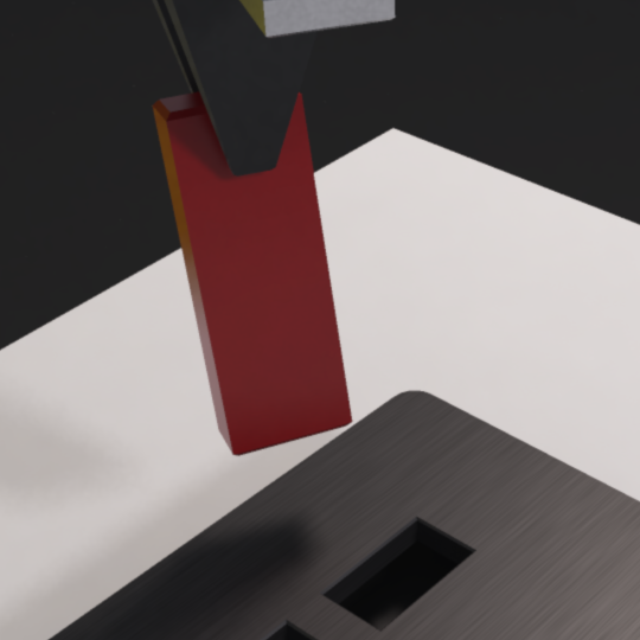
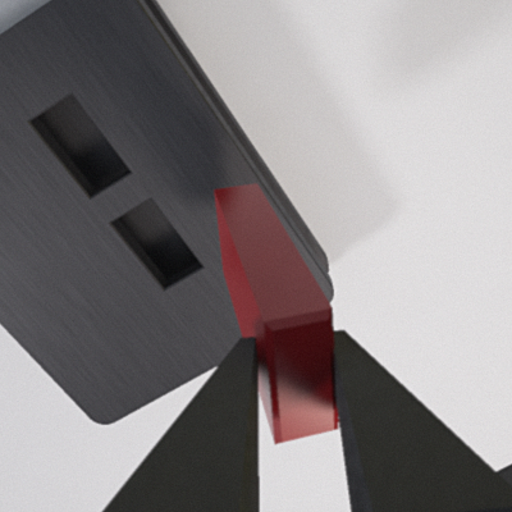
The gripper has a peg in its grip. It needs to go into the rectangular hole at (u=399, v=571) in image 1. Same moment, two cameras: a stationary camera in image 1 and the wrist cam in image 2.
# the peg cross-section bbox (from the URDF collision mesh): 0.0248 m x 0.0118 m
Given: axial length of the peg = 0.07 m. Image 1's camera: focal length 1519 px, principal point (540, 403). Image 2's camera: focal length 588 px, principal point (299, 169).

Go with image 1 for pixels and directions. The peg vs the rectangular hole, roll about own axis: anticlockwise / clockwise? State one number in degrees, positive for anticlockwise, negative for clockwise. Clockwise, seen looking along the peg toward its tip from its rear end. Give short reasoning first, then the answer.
Across its tip, its midline runs from (232, 446) to (338, 416)
Matched to the rectangular hole, that would run from (245, 455) to (325, 408)
So it's rolled about 28° clockwise
Answer: -28

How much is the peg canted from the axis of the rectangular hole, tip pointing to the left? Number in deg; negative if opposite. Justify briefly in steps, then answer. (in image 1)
Tip at (286, 431)
50 mm back along its center line: (244, 199)
If it were straight, that would be at (268, 218)
The difference has a component of 24.3 px to the left
At about 5.48 px/mm, that's 24.3 / 5.48 = 4.4 mm
Its rear end leans asin(4.4 / 50) = 5° that way, so its tip points to the right
Answer: -5

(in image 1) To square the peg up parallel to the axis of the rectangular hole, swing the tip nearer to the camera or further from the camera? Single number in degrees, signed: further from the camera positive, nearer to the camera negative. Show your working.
If it were straight, the peg would be seen about 51° from end-on
It's seen about 62° from end-on
Its rear end leans 62 - 51 = 11° further from the camera, so its tip points nearer to the camera
Answer: 11

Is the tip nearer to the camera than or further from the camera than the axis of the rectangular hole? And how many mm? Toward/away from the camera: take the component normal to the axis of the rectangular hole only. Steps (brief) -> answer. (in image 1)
Image 1: tip at (286, 431), rectangular hole at (399, 571)
Image 2: tip at (239, 226), rectangular hole at (157, 245)
Let g be the gap along the axis, d the offset away from image 1's camera, and s the offset to the right in image 1
s ≈ -20.9 mm
In image 1 it looks 29.2 mm out along the axis: 0.72 g + 0.7 d + 0.03 s = 29.2
In image 2 it looks 19.1 mm across the axis (right is positive): 0.99 d + 0.16 s = 19.1
Solving: g = 19.4 mm, d = 22.7 mm
Answer: Further, 22.7 mm
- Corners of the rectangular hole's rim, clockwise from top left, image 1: (322, 593), (416, 518), (473, 550), (380, 628)
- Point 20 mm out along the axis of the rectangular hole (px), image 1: (397, 496)
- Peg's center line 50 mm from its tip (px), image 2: (278, 320)
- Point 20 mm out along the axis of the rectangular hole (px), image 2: (145, 277)
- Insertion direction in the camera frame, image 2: [-0.05, -0.34, 0.94]
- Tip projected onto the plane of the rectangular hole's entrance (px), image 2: (242, 200)
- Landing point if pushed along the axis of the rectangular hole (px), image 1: (292, 502)

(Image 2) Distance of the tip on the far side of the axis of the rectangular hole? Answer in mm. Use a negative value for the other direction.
-22.0

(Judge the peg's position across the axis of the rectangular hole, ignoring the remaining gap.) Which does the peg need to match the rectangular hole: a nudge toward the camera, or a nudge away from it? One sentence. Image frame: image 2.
It needs a nudge away from the camera.
